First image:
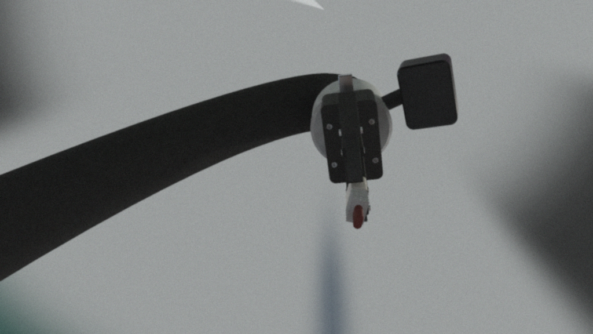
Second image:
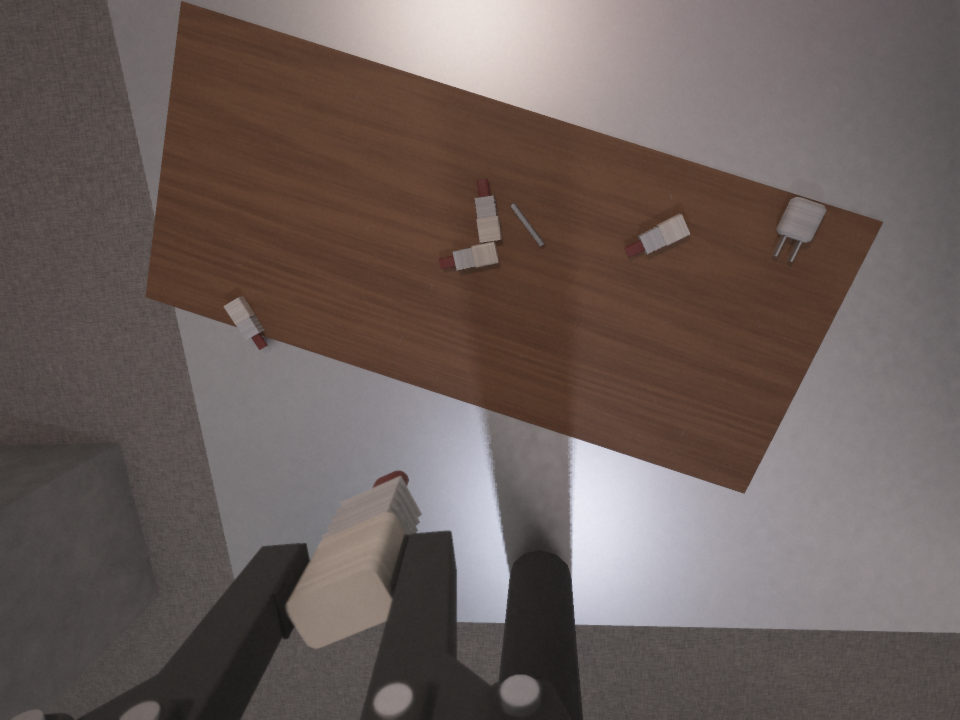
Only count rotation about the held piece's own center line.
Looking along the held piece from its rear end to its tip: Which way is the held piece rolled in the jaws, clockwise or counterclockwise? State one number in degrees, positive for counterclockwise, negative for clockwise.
19
